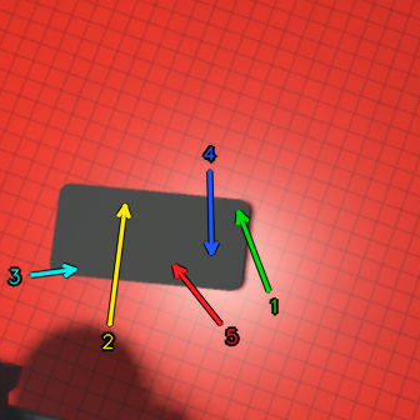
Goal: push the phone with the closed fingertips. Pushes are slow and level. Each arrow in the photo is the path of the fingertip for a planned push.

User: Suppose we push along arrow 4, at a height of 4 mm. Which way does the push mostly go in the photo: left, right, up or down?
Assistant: down

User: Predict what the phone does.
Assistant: It slides, and turns clockwise by about 30° (seen from above).
